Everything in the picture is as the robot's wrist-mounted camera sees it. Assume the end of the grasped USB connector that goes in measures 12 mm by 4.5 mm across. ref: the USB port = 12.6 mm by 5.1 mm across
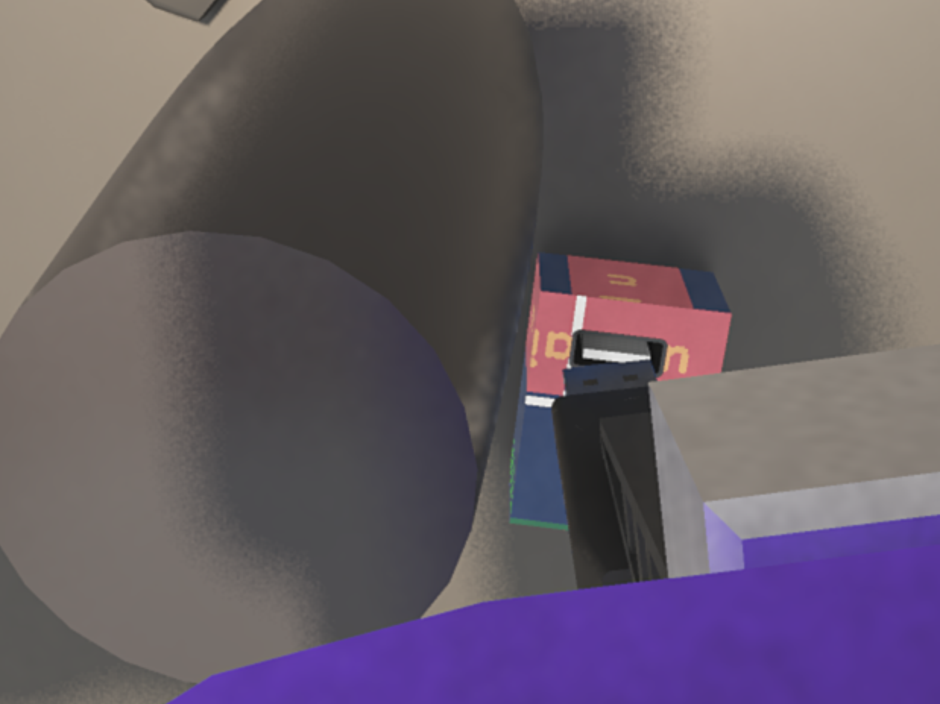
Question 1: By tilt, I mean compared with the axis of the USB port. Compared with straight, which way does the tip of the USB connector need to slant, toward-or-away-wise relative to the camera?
Toward the camera

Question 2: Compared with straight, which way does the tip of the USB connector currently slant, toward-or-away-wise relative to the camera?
Away from the camera

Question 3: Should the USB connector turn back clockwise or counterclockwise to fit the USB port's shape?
clockwise

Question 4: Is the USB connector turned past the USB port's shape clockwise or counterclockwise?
counterclockwise

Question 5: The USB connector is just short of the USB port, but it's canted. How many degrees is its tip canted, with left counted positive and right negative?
+2°

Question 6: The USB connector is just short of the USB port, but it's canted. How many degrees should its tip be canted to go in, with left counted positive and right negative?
-2°

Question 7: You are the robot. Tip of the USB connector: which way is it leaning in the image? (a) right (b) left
b

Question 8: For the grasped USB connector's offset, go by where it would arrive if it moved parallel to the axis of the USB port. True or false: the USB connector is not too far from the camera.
True

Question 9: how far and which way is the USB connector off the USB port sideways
2.1 mm left

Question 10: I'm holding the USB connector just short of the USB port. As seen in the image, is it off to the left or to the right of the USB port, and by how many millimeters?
To the left, 2.1 mm

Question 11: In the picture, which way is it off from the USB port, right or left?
left
